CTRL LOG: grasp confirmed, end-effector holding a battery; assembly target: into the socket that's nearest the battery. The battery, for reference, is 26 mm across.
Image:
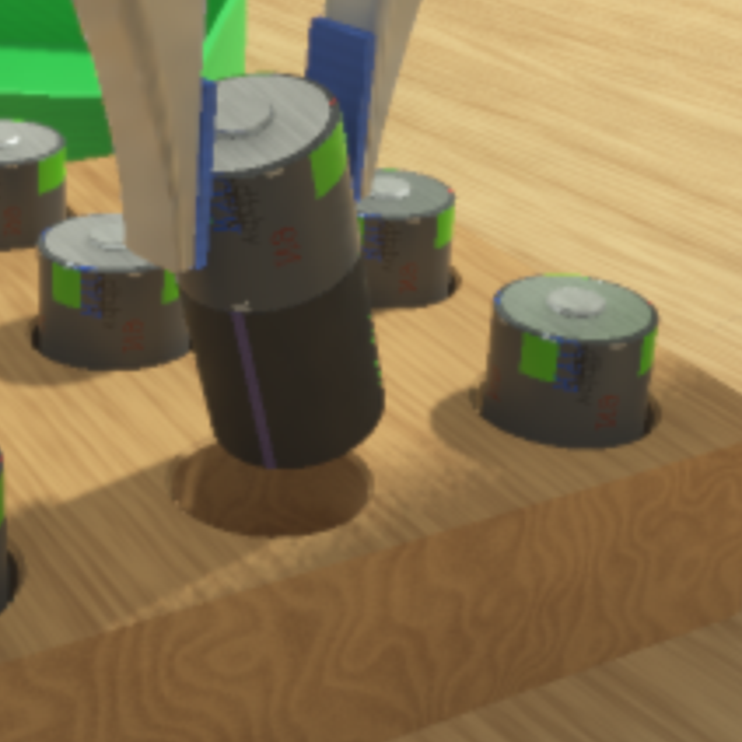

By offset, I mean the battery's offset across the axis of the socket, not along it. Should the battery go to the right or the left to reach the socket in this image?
The left

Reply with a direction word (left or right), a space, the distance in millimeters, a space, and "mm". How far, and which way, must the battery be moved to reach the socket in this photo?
left 4 mm

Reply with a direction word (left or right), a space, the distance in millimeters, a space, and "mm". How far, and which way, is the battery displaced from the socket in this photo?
right 4 mm

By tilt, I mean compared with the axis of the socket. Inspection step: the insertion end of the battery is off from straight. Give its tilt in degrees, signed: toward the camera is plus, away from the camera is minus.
-13°

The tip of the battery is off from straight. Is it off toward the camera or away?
away

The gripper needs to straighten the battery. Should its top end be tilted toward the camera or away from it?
away

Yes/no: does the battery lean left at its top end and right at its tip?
yes

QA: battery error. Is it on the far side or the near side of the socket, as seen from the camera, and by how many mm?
Far side, 5 mm

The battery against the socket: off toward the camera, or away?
away
